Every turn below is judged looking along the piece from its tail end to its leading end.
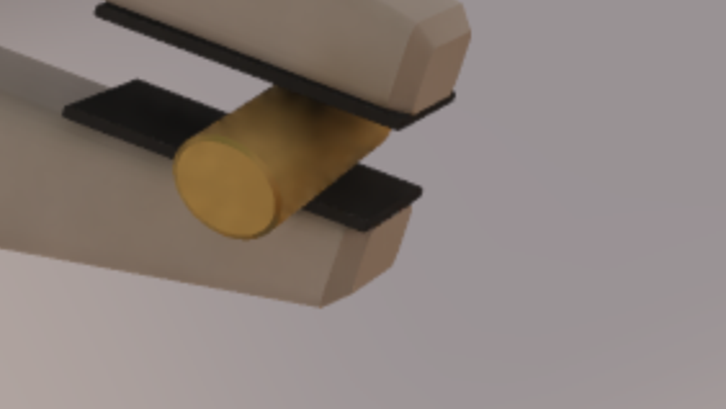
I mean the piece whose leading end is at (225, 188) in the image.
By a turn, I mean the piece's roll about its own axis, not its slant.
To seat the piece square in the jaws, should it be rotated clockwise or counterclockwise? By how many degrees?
clockwise, 21 degrees
